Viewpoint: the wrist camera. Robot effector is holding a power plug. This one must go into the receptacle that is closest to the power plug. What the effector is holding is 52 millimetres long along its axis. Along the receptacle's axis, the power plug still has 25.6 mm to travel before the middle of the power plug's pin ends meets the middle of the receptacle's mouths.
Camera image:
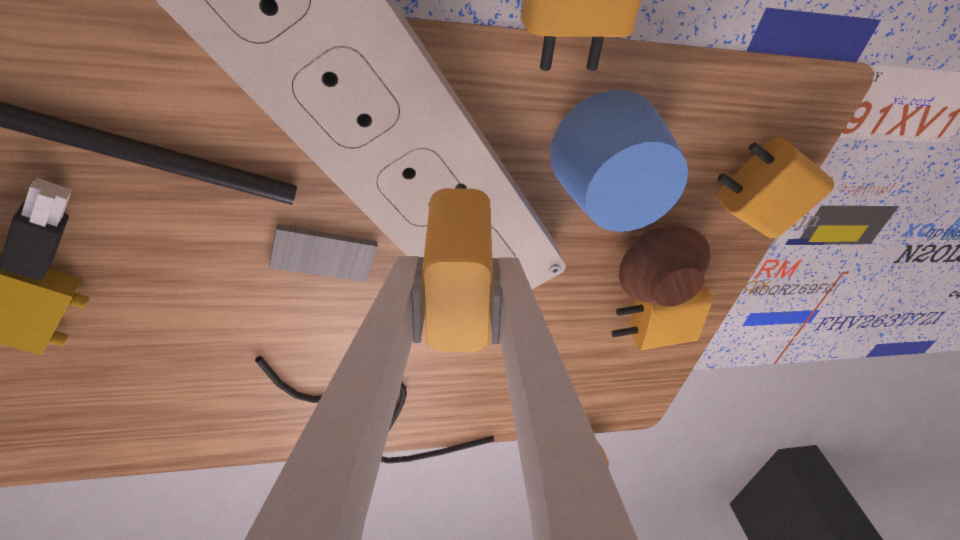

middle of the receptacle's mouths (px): (422, 189)
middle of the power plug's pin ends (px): (460, 209)
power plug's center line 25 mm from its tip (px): (459, 252)
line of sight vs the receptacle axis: 34°
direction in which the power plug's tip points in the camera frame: [-0.01, -0.67, 0.74]
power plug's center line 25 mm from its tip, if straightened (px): (473, 251)
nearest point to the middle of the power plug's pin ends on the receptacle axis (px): (430, 227)
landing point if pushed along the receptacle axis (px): (450, 172)

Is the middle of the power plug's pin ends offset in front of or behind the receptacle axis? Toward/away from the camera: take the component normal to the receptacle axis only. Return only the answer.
in front

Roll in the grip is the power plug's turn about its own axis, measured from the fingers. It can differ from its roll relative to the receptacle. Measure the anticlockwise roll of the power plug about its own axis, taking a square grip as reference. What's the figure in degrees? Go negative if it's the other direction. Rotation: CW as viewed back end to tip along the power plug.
0

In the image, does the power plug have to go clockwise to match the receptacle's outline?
No.

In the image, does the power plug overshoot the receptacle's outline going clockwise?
Yes.

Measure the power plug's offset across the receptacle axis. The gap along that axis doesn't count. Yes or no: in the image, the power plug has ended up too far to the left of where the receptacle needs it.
No

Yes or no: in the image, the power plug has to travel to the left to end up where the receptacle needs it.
Yes

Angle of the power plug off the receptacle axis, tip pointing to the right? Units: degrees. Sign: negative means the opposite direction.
11

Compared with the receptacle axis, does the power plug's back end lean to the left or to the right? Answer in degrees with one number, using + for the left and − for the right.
11

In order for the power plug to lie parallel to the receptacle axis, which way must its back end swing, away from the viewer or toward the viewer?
away

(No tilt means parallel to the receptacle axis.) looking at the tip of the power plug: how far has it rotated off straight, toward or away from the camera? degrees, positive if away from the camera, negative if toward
+2°
